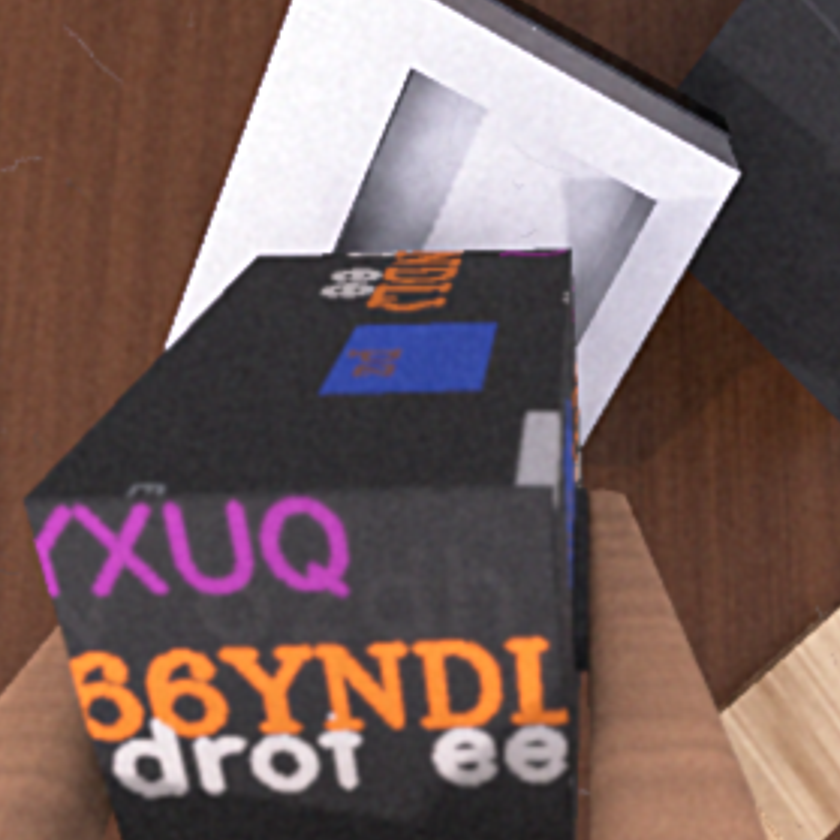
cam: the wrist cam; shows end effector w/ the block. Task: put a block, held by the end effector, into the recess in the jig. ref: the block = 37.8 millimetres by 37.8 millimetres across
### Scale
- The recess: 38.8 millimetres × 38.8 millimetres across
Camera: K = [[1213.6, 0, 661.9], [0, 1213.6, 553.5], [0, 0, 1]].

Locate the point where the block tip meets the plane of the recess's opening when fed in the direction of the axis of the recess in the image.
(455, 301)

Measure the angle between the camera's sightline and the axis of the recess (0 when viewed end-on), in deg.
19

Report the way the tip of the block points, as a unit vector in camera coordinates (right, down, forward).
[-0.05, -0.47, 0.88]

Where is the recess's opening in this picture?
(480, 253)

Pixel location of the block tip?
(431, 397)

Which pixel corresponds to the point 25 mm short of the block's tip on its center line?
(403, 479)

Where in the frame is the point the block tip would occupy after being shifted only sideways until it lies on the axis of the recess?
(460, 343)

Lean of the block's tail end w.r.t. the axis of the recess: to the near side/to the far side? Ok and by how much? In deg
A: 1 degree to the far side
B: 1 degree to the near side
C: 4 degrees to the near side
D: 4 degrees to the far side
C

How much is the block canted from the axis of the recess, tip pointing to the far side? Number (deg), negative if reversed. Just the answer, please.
4

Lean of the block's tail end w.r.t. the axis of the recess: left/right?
left

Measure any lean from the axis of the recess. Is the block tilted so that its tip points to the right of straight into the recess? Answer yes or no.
yes

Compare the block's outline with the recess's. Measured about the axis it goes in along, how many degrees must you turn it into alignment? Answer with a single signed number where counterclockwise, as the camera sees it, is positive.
-30 degrees

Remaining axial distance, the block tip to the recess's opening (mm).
34 mm

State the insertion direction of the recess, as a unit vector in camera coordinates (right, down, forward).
[-0.05, -0.54, 0.84]

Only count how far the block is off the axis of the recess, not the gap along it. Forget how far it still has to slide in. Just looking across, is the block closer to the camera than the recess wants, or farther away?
farther away

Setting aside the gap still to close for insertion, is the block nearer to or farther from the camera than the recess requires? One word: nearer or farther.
farther
